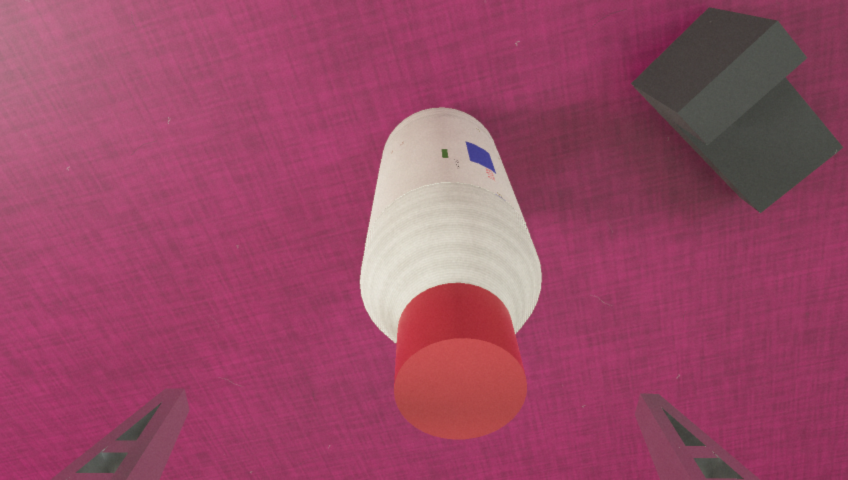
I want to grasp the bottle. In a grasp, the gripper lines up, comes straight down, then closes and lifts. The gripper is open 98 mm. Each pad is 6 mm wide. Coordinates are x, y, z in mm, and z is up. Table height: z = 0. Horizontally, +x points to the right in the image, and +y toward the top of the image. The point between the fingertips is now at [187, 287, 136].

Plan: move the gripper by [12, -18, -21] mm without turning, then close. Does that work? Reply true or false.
false
